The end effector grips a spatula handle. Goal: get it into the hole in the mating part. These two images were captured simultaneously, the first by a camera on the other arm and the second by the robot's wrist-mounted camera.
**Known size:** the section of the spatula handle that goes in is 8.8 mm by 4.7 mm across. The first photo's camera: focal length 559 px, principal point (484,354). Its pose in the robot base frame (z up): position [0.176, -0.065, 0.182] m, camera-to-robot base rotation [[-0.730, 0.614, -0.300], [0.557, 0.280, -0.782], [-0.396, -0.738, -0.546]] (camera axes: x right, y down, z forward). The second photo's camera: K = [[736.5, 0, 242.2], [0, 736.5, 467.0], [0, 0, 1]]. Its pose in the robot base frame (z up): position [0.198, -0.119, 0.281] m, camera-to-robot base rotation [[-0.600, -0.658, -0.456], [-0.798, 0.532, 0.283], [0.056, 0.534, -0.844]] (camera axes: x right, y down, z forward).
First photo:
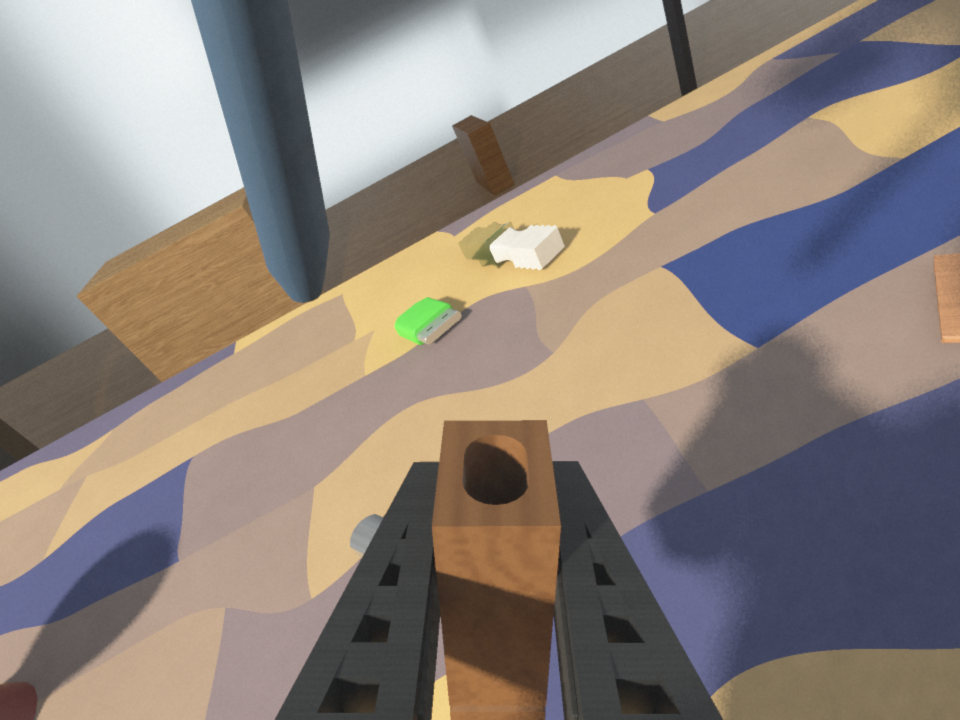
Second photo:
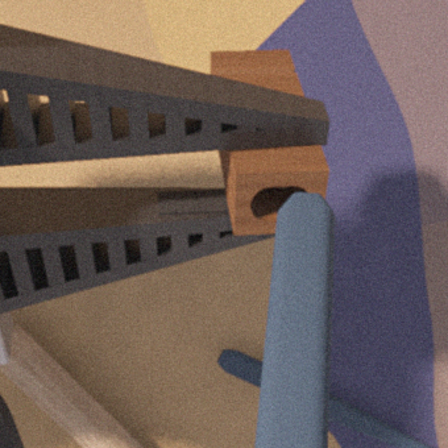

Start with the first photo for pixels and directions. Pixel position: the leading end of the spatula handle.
(307,285)
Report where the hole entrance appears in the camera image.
(495,467)
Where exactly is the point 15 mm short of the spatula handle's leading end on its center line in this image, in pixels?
(270,123)
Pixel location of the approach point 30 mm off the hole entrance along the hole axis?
(493,215)
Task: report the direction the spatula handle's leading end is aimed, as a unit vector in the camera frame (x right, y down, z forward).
[-0.04, 0.72, 0.70]
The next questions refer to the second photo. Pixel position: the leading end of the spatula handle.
(307,200)
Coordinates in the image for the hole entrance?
(280,204)
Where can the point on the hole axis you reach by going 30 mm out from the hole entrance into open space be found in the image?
(308,312)
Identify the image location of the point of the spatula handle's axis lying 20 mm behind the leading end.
(301,293)
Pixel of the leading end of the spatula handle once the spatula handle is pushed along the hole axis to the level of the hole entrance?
(282,116)
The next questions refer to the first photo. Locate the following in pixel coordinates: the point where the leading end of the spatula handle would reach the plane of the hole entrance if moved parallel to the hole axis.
(346,474)
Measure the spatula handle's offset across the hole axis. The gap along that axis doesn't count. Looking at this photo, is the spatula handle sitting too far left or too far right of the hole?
It's sitting too far left.
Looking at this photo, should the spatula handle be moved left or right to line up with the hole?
It should be moved right.
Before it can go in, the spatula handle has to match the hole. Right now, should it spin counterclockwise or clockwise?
clockwise
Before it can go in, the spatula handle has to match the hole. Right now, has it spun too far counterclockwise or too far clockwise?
counterclockwise
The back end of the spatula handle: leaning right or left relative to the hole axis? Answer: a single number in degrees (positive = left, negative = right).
-1
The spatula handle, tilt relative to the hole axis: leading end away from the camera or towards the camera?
Away
